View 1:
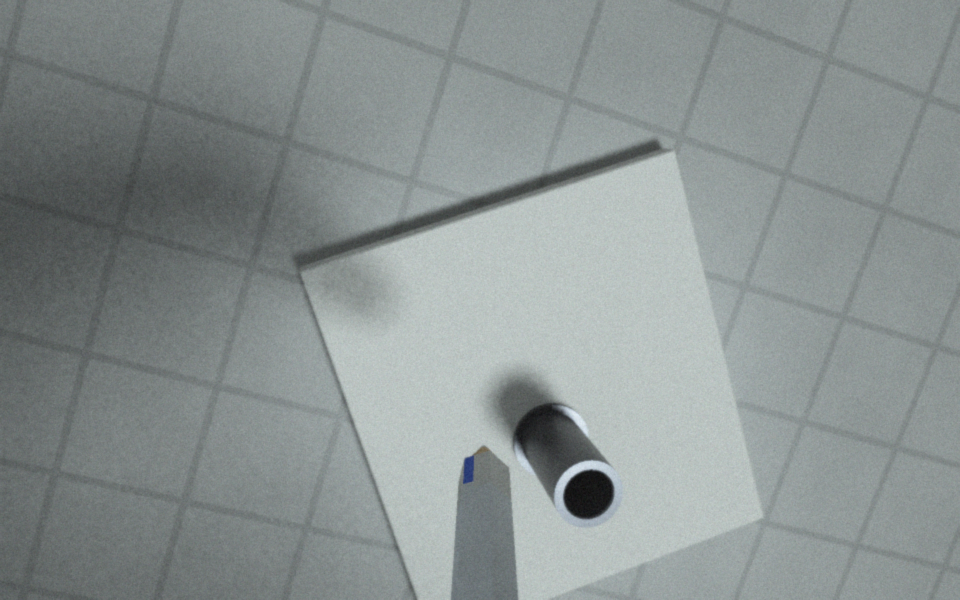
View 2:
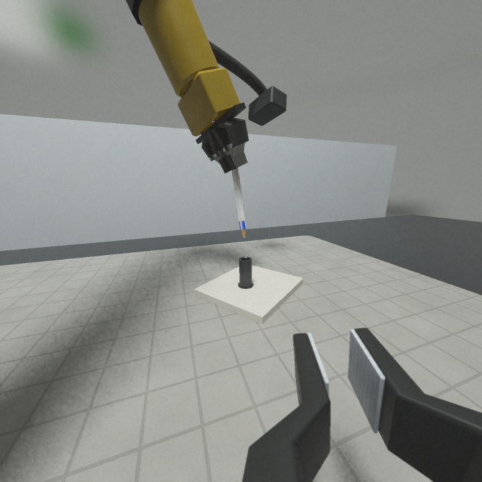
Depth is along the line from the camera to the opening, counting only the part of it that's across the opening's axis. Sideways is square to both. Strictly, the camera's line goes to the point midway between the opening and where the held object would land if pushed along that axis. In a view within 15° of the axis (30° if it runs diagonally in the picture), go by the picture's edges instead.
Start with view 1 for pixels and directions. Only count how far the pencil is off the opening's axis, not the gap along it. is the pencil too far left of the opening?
yes

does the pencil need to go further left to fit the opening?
no

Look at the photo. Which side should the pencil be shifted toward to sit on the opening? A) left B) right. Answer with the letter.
B

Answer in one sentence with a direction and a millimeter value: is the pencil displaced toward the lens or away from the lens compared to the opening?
It is displaced 31 mm toward the lens.

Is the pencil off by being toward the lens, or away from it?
Toward the lens, 31 mm.

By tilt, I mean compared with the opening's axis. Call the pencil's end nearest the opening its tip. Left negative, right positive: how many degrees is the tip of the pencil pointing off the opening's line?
9.4°

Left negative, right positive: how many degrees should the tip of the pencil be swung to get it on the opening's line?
-9.4°

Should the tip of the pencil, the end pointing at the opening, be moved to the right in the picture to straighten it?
No
